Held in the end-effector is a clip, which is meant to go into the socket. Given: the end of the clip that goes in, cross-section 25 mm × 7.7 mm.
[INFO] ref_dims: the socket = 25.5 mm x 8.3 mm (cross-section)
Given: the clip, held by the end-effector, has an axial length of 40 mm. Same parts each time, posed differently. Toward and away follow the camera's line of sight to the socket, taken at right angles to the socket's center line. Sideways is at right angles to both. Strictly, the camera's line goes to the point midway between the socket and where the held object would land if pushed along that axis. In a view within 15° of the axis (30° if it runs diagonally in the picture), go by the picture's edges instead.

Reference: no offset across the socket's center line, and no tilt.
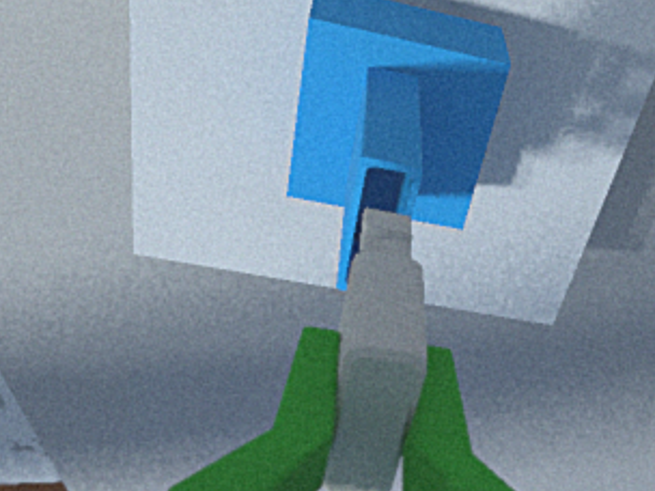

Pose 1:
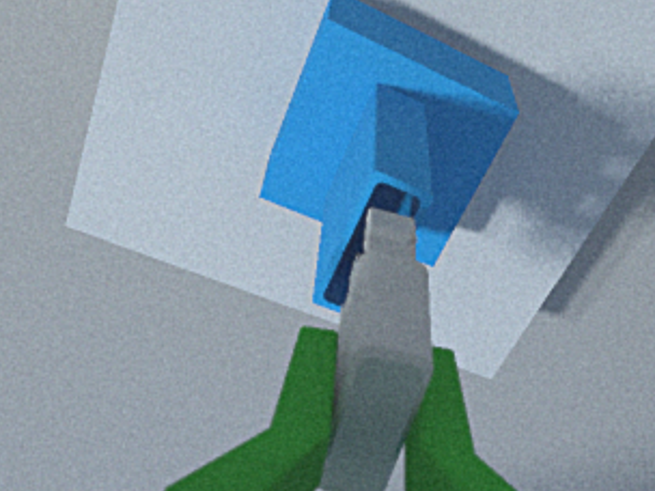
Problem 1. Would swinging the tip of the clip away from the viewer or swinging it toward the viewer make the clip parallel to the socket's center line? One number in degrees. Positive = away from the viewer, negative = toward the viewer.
3
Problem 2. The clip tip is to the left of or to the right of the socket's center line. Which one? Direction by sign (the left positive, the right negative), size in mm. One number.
-1.0
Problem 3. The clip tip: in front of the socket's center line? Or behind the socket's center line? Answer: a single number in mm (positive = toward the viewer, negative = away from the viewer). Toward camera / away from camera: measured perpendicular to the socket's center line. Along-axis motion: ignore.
-2.0
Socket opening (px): [370, 251]

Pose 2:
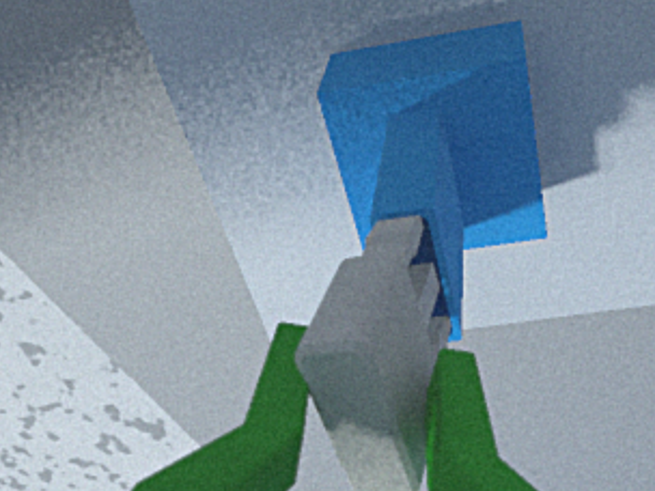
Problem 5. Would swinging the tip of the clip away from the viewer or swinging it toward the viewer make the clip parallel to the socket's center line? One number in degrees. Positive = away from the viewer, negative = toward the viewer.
-1
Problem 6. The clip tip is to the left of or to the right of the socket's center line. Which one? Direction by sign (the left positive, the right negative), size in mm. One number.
0.6
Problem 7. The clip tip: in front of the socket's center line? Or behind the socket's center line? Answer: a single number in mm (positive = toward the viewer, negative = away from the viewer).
2.0
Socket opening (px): [418, 282]

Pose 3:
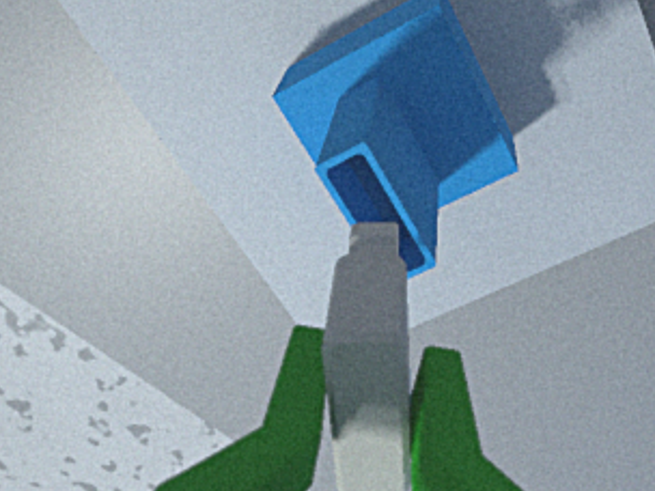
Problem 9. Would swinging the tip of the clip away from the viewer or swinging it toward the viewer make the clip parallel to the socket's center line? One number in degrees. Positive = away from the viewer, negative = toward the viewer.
-1
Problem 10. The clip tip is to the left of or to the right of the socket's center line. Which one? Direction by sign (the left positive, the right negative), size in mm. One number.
-1.8
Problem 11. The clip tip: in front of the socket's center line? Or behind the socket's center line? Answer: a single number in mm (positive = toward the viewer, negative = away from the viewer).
-2.7
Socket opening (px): [377, 218]

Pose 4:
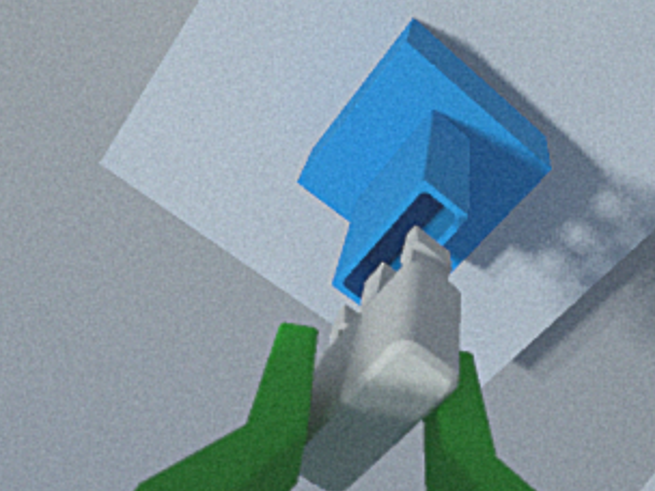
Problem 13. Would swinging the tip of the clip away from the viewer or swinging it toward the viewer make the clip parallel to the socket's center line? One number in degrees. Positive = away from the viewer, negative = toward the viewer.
0
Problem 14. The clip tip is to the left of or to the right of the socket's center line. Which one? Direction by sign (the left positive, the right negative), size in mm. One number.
-0.1
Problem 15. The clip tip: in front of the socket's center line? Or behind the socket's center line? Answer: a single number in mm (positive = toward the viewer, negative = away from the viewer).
0.2
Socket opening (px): [397, 251]

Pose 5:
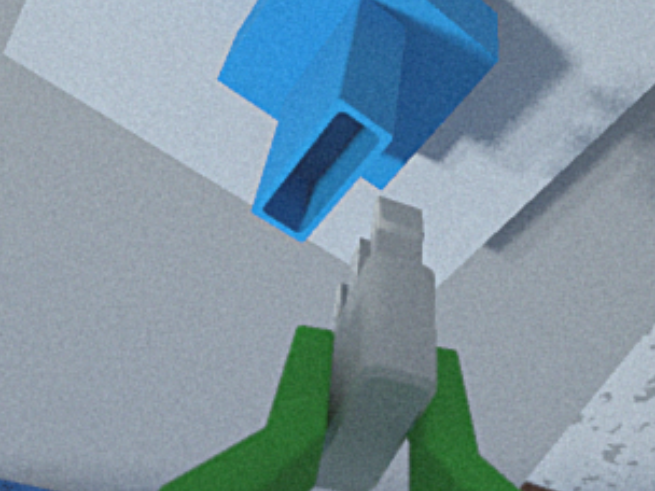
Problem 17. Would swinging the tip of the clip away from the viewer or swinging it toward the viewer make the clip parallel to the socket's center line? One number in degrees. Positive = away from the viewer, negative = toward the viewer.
1
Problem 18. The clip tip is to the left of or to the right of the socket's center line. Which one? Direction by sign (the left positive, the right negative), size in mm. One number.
-11.8
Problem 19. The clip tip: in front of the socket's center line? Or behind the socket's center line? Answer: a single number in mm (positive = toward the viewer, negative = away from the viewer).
-6.0
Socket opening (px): [318, 176]

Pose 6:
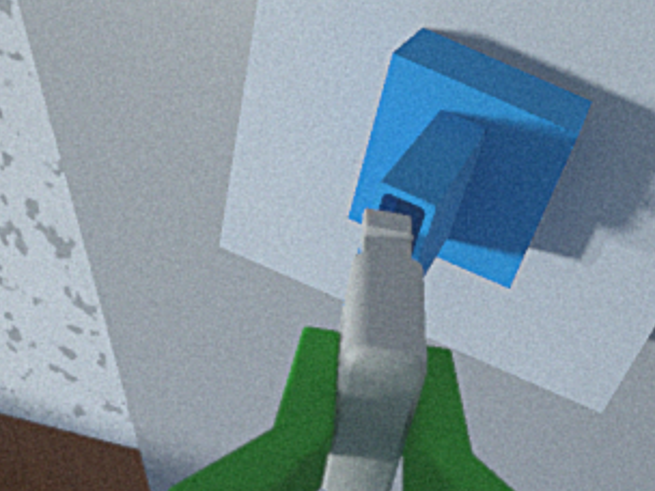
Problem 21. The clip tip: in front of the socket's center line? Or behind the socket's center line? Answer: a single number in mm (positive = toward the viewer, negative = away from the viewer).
3.5
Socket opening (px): [386, 259]

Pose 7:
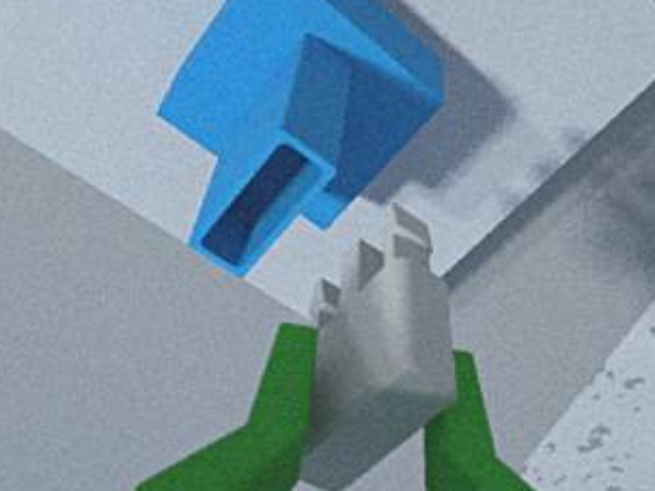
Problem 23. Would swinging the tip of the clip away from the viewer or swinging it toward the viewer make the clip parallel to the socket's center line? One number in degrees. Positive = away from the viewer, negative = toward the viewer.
3
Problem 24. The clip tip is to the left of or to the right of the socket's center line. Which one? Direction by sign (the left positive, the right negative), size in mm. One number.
-19.0
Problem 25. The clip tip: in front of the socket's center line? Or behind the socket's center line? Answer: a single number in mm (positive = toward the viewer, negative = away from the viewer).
-3.5
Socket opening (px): [259, 208]
